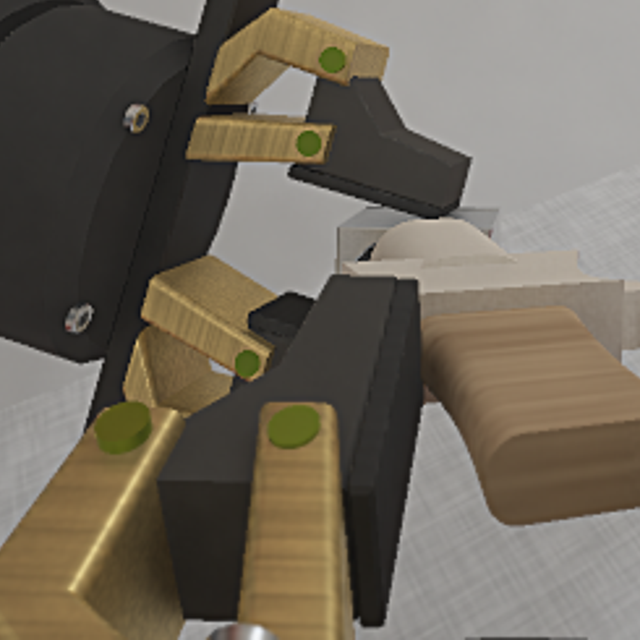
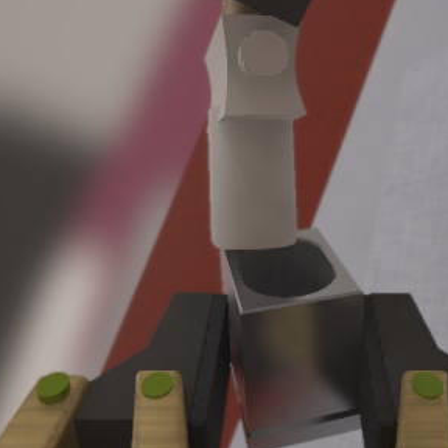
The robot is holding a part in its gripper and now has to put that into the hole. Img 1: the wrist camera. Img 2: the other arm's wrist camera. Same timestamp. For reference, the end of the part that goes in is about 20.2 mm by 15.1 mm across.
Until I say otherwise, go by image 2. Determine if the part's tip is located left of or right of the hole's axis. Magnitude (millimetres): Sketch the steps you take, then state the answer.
Tip at (253, 242), hole at (284, 263)
Gap along the axis ≈ 3.4 mm
Pushed straight in, it lands at (254, 259)
Its miss has a component of 30.3 px left
Scale that way ≈ 5.38 px/mm
Offset = 30.3 / 5.38 = 5.6 mm
So: 5.6 mm left

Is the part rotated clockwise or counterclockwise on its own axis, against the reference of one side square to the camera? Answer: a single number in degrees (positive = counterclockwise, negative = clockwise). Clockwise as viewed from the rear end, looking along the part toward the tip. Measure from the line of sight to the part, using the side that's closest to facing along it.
+9

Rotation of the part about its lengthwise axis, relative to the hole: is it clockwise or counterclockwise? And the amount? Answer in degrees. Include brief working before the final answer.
Across its tip, its midline runs from (214, 245) to (291, 240)
Matched to the hole, that would run from (214, 245) to (290, 240)
So it's rolled about 1° clockwise
So: 1 degree clockwise

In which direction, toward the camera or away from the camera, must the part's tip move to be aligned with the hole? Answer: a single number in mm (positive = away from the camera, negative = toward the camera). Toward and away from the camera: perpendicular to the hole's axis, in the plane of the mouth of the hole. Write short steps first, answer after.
Image 2: tip at (253, 242), hole at (284, 263)
Image 1: tip at (429, 264), hole at (412, 291)
Let g be the gap along the axis, d the offset away from image 2's camera, and s the offset to the right in image 2
s ≈ -5.6 mm
In image 2 it looks 4.0 mm out along the axis: 0.88 g + 0.48 d + 0.01 s = 4.0
In image 1 it looks -0.2 mm across the axis (right is positive): 0.92 d + 0.38 s = -0.2
Solving: g = 3.5 mm, d = 2.1 mm
So: -2.1

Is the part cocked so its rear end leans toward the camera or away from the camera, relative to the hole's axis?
away

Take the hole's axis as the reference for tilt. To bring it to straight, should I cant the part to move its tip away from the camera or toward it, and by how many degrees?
Tip away from the camera, 20°

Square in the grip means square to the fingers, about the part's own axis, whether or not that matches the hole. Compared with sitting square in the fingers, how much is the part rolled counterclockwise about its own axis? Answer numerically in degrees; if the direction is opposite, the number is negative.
-1
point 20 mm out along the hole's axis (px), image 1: (392, 321)
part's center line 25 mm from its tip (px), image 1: (469, 309)
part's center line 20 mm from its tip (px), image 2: (250, 136)
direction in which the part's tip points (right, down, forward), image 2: [0.04, 0.99, -0.10]
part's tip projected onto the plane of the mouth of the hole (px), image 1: (432, 260)

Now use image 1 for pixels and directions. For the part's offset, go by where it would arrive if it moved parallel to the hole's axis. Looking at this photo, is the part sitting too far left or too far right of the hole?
It's sitting too far right.

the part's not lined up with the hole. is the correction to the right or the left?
to the left

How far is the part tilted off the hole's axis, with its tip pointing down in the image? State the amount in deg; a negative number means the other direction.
-4

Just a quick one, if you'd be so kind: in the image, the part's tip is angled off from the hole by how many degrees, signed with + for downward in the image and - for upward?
-4°
